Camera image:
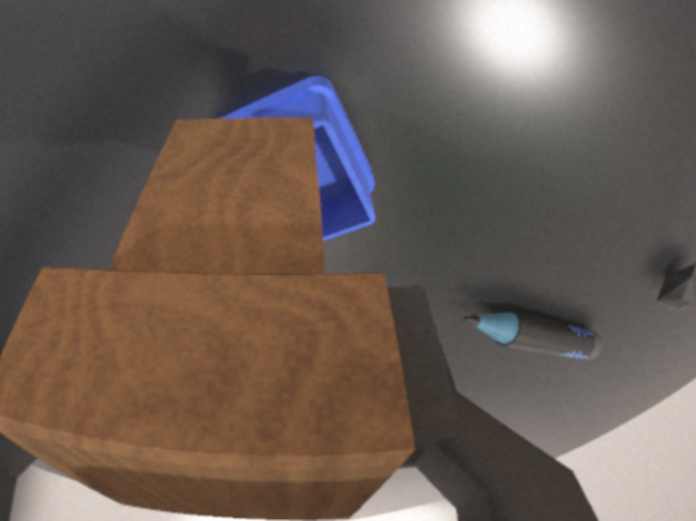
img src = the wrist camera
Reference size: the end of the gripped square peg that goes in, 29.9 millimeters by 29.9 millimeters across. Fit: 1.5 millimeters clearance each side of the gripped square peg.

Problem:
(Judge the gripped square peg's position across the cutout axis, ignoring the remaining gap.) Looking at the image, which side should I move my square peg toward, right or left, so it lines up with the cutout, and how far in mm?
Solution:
Right, 11.1 mm

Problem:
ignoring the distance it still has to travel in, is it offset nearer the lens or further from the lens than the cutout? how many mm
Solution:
nearer the lens, 10.0 mm

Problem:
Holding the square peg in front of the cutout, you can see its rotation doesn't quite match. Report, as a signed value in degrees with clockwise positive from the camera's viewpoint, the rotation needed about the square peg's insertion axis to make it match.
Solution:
-26 degrees
